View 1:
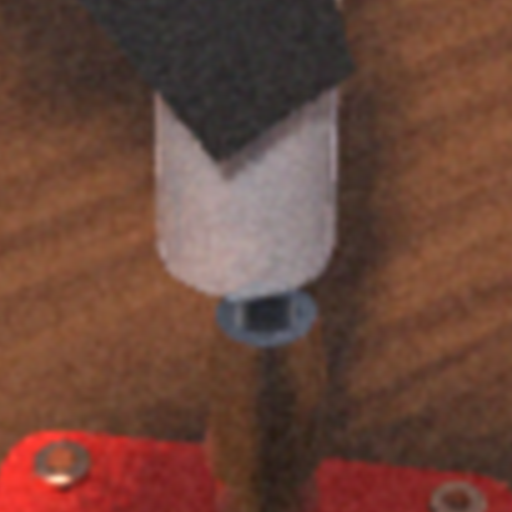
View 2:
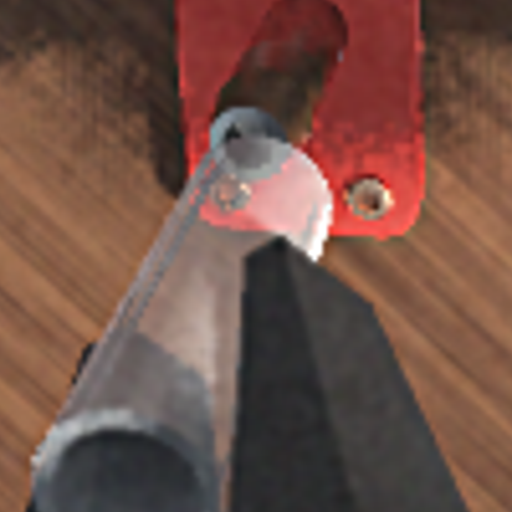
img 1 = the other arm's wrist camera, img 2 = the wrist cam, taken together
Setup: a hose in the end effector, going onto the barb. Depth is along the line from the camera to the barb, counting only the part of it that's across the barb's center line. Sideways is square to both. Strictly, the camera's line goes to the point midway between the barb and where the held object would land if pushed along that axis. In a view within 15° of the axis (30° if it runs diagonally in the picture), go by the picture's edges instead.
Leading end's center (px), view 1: (246, 245)
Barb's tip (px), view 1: (266, 312)
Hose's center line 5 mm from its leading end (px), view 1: (246, 189)
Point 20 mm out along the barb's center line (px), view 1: (268, 95)
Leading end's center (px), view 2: (260, 200)
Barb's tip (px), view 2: (248, 145)
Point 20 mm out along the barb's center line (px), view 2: (194, 253)
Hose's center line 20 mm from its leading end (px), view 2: (204, 326)
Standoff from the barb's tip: 8.8 mm
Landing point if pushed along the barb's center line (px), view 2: (280, 155)
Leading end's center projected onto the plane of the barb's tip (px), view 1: (246, 337)
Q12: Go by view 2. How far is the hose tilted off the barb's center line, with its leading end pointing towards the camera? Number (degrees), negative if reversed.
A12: 0
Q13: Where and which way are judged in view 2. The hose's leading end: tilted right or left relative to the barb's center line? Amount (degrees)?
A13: 0°
